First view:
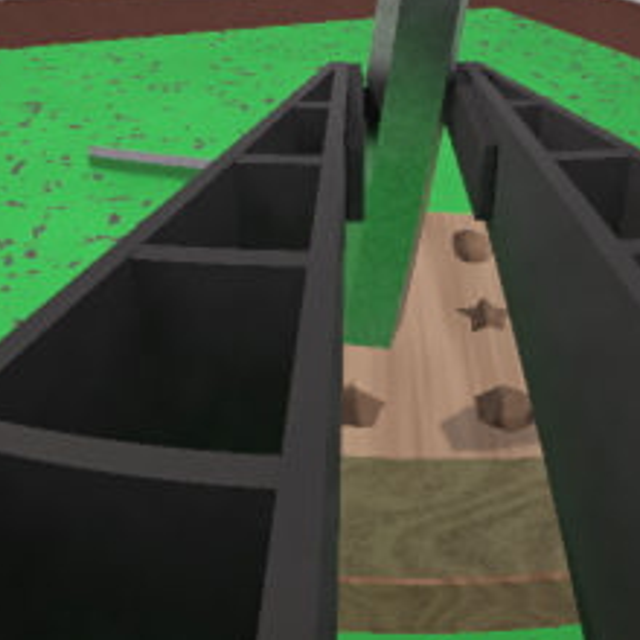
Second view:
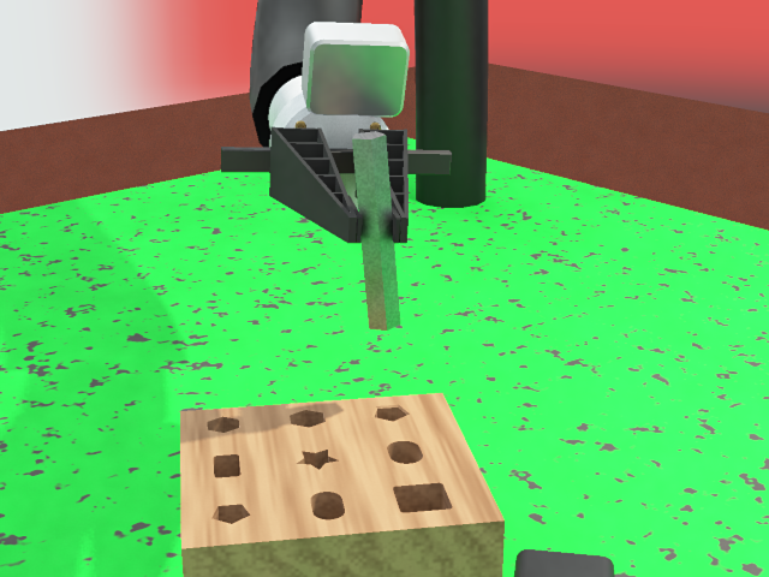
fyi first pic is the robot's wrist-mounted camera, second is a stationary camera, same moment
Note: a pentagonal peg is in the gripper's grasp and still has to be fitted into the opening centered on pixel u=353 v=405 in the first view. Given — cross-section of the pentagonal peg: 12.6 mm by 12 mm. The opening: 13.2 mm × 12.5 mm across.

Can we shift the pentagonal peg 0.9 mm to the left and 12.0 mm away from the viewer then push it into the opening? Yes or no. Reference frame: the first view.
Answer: No. Swing the pentagonal peg's rear end 4° to the left, pivoting on its bottom. Then make that move, and slide it straight in.
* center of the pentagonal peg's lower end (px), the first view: (365, 326)
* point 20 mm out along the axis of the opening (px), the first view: (359, 334)
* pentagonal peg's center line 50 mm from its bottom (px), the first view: (417, 44)
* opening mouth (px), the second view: (389, 412)
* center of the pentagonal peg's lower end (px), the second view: (383, 324)
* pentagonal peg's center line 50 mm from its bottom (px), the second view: (373, 201)
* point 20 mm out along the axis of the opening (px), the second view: (389, 365)
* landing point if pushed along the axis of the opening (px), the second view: (383, 399)
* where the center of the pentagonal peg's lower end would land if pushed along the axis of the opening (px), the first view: (353, 447)

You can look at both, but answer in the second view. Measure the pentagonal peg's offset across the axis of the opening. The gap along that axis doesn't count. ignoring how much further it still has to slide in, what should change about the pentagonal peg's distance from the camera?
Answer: make it closer

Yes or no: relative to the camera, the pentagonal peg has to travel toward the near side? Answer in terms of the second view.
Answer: Yes
